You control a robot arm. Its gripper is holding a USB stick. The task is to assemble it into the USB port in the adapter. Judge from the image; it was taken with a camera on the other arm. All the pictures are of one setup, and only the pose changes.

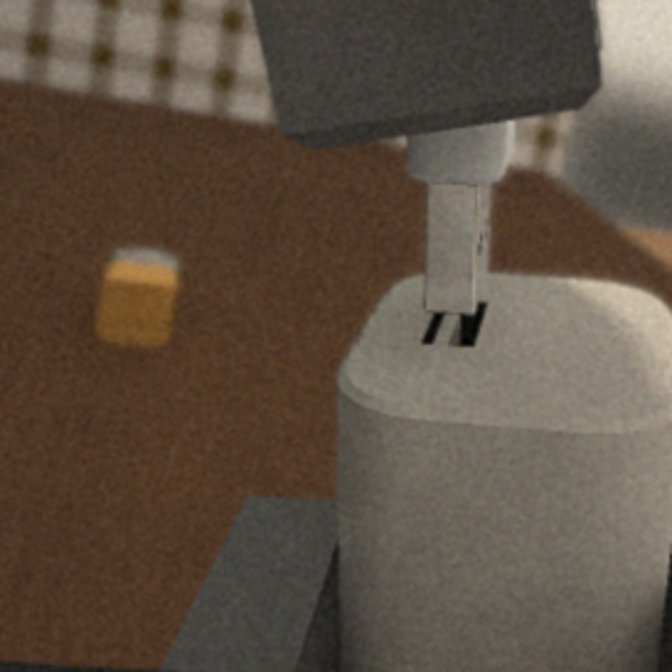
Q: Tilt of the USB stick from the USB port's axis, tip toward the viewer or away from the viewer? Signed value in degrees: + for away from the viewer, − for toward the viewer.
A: 0.0
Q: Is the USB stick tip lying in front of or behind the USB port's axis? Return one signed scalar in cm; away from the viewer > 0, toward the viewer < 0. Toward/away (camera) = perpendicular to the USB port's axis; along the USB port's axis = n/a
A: 0.00
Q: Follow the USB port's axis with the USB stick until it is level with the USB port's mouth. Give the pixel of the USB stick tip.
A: [456, 321]
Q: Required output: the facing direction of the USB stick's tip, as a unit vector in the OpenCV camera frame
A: [-0.05, 0.94, 0.33]

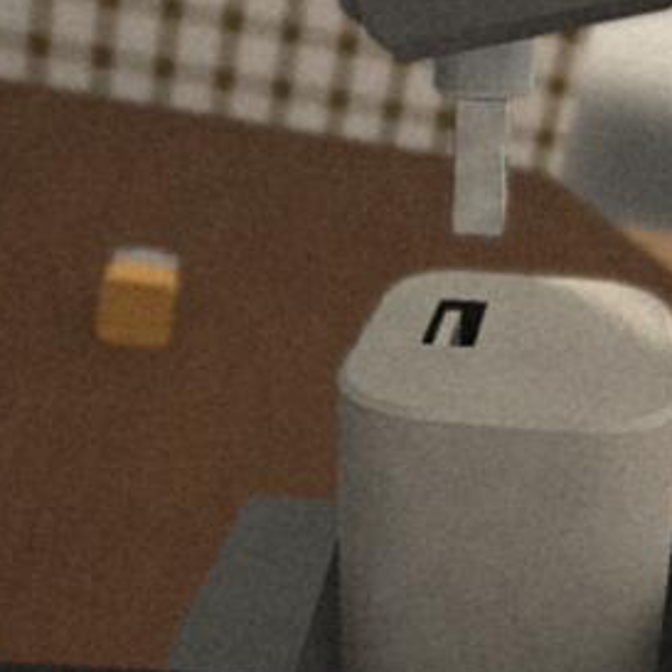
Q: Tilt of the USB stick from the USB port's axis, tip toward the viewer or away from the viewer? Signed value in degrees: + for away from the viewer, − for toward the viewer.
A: 0.0
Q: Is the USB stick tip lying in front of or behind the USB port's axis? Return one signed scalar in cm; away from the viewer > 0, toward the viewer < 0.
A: 0.11
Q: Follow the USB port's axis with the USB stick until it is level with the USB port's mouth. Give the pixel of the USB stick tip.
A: [476, 318]
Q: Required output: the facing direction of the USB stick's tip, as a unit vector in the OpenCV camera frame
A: [-0.05, 0.94, 0.33]

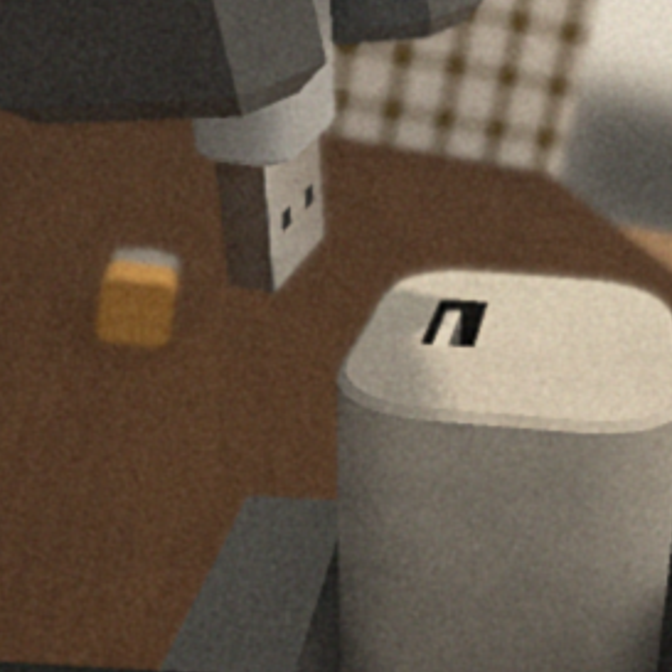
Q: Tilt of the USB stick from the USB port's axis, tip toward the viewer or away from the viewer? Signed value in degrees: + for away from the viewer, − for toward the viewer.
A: 9.0
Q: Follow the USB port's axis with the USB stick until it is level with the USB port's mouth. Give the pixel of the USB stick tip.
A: [280, 317]
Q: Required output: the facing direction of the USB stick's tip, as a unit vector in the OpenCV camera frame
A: [-0.03, 0.88, 0.47]

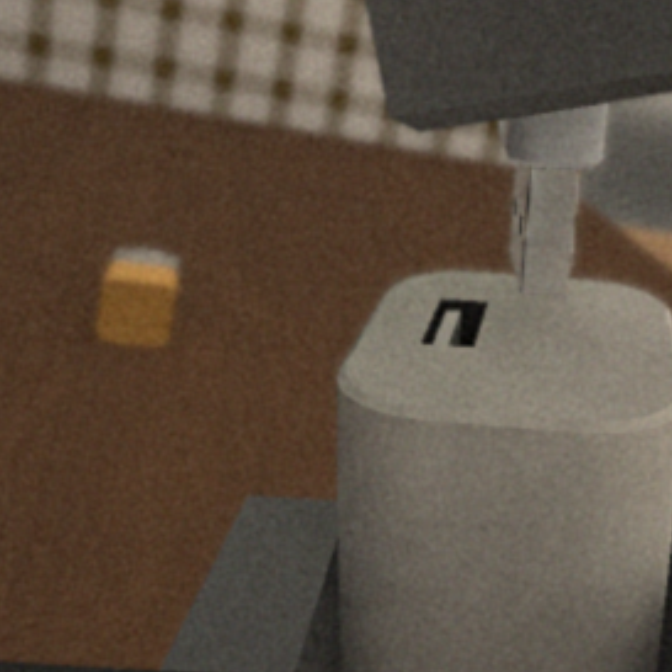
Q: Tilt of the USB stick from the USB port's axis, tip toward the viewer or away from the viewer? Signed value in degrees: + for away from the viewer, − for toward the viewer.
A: 2.1
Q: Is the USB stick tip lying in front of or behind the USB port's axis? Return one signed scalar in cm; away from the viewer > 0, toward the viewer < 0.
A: 0.23
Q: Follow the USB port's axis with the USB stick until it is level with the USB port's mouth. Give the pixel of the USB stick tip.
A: [534, 316]
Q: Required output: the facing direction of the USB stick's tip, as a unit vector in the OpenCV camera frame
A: [-0.07, 0.93, 0.36]
